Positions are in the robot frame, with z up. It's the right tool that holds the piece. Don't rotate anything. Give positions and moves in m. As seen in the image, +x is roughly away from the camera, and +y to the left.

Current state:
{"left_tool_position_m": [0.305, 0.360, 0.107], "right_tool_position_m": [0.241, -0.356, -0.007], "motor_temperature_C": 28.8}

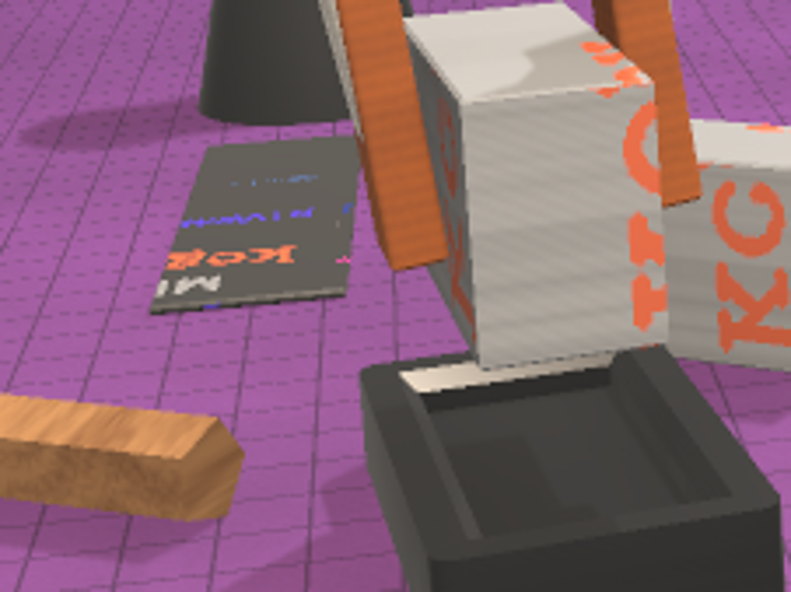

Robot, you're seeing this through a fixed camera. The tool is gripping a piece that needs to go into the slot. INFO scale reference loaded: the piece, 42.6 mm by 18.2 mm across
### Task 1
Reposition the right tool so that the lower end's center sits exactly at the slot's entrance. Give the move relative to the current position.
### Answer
[0.000, -0.001, -0.015]
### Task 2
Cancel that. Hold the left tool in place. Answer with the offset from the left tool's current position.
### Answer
[0.000, 0.000, 0.000]
